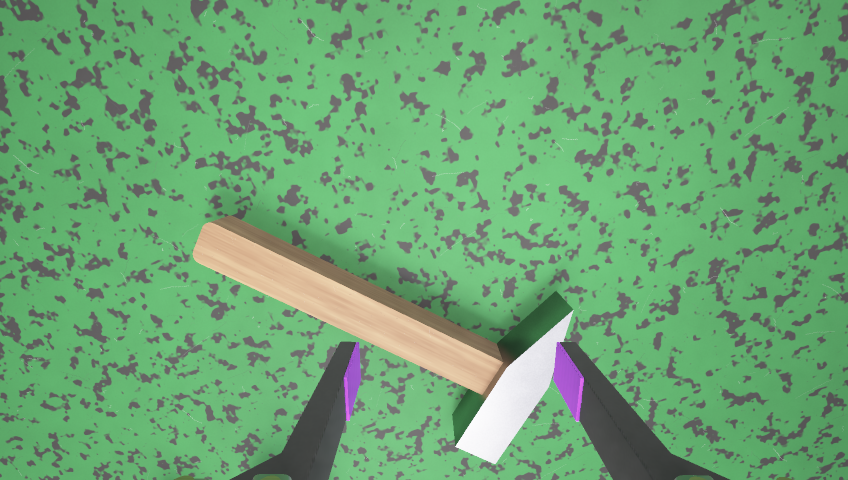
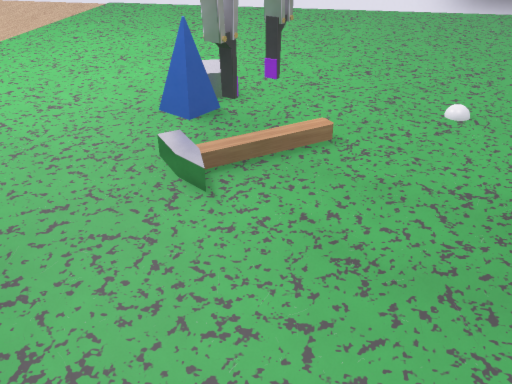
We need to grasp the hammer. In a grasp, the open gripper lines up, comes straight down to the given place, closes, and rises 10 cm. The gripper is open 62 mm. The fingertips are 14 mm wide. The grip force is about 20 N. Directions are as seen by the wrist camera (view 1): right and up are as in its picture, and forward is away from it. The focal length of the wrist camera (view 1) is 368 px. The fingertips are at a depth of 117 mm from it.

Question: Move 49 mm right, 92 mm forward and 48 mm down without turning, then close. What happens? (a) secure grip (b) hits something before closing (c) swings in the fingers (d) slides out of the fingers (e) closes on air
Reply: b

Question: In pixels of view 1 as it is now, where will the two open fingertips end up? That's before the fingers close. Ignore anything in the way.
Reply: (474, 391) and (583, 391)

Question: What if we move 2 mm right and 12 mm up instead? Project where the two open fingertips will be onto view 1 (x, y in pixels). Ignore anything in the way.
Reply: (366, 323) and (560, 324)

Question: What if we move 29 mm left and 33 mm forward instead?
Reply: (303, 334) and (454, 334)

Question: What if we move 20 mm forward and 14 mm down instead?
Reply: (369, 380) and (535, 380)

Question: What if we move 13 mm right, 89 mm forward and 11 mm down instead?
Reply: (410, 327) and (521, 327)

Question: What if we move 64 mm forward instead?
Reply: (383, 318) and (509, 318)

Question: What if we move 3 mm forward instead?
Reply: (361, 358) and (551, 358)
